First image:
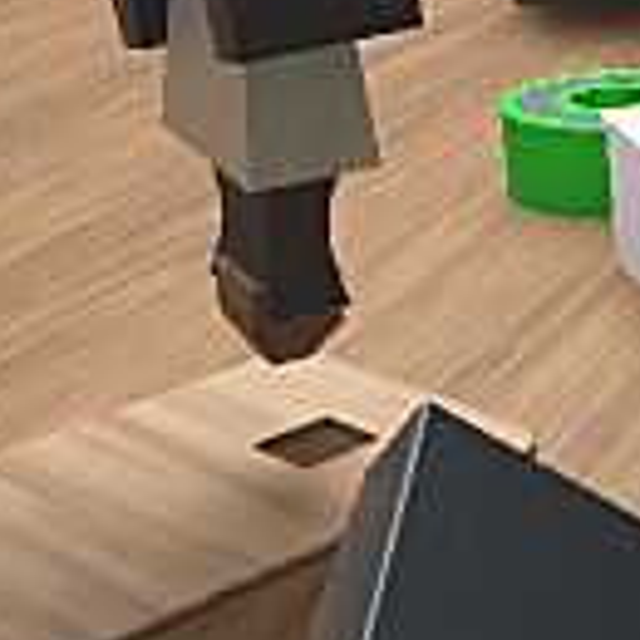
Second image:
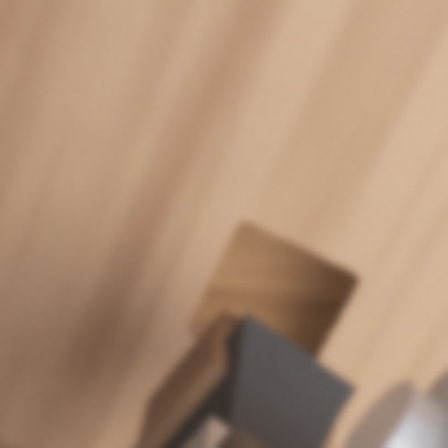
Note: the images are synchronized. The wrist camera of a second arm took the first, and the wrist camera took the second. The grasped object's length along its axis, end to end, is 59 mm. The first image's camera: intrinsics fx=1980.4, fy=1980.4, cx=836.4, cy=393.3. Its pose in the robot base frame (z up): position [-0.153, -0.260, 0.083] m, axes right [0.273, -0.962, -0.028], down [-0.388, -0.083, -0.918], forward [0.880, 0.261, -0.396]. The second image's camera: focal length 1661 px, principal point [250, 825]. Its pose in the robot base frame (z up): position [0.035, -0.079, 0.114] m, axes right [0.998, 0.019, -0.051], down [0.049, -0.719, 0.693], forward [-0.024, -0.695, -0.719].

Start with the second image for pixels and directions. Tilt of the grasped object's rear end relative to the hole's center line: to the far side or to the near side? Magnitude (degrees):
7 deg to the far side

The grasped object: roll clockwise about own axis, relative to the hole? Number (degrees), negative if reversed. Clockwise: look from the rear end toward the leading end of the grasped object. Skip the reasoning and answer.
+11

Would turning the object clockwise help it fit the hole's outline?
No.

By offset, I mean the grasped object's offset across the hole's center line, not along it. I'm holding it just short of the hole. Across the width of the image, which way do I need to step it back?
To the right.

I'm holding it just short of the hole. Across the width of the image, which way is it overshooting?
To the left.

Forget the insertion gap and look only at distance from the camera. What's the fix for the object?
Move it away from the camera.

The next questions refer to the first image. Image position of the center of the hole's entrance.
[316, 442]

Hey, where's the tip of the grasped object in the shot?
[283, 353]

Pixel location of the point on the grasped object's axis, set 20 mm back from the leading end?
[272, 190]

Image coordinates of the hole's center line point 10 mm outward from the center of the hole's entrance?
[304, 363]

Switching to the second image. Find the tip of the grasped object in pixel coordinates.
[248, 356]

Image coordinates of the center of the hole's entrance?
[272, 305]

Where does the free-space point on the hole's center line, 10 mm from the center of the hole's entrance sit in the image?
[267, 367]

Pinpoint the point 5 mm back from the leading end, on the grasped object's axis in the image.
[241, 397]

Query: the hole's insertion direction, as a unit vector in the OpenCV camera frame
[0.05, -0.69, 0.72]

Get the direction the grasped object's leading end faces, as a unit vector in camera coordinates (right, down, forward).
[0.10, -0.77, 0.63]

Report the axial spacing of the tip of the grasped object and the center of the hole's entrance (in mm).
11.6

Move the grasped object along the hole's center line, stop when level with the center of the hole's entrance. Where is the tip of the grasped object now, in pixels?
[256, 284]

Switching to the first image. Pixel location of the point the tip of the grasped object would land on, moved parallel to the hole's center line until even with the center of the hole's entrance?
[297, 445]
